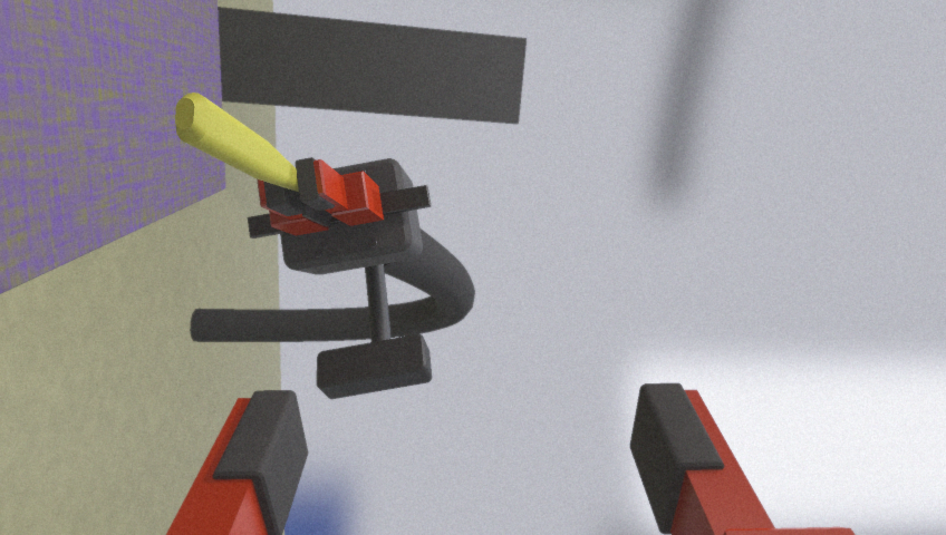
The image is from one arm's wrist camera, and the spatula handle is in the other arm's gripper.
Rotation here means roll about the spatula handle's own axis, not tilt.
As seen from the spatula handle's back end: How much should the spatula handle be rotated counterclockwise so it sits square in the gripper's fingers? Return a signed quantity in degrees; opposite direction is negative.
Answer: -11.6
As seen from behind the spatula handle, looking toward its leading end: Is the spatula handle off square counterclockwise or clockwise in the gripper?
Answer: Counterclockwise
